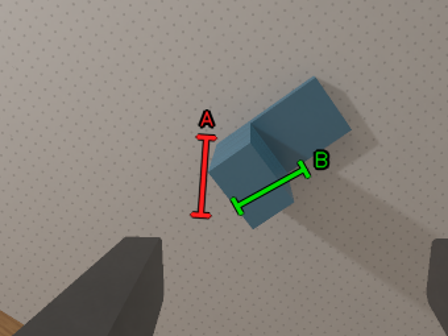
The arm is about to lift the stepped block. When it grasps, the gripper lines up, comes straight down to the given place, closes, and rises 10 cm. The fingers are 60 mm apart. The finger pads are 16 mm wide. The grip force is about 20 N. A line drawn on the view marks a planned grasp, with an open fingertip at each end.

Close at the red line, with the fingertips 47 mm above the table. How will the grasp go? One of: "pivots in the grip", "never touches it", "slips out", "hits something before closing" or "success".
slips out
